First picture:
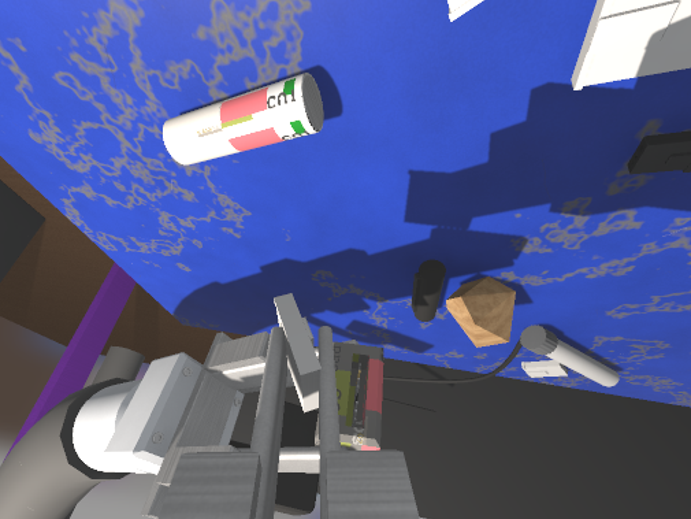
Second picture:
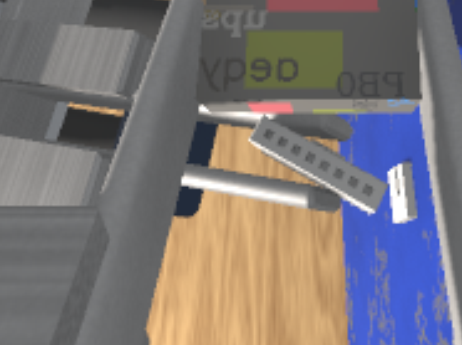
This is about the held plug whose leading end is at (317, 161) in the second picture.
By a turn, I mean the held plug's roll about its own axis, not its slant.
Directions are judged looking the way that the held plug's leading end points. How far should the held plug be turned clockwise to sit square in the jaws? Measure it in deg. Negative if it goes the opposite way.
19

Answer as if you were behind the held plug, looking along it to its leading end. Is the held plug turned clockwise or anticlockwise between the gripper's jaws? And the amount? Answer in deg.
19° anticlockwise
